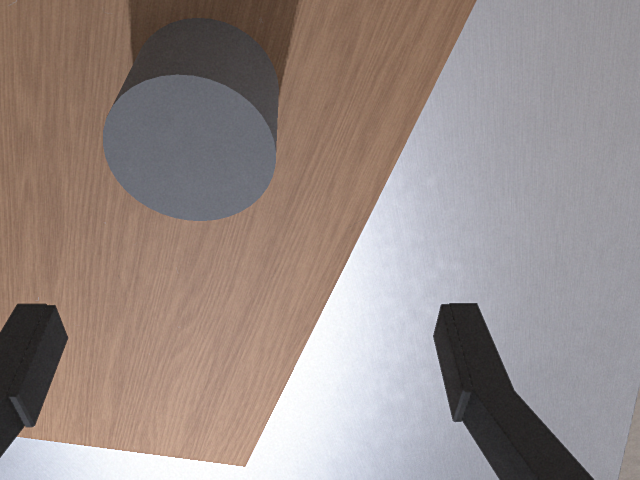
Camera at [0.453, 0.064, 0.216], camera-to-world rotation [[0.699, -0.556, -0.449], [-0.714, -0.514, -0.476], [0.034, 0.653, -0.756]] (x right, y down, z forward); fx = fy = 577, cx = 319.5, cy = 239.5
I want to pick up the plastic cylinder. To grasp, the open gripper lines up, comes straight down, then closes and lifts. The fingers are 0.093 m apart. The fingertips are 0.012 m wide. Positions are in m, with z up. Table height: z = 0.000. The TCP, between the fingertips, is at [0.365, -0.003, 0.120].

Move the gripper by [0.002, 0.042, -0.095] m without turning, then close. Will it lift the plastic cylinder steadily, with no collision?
No.

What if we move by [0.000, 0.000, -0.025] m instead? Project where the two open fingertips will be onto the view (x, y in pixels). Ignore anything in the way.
[90, 252] and [420, 253]

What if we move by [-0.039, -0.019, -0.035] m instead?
[89, 324] and [362, 323]

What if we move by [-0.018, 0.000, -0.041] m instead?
[72, 249] and [367, 250]

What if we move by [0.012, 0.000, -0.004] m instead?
[94, 281] and [472, 281]

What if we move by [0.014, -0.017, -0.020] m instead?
[165, 269] and [498, 269]

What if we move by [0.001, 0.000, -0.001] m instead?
[65, 316] and [438, 315]

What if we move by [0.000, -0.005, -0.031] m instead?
[110, 247] and [427, 248]

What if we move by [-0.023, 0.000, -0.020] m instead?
[44, 307] and [363, 306]
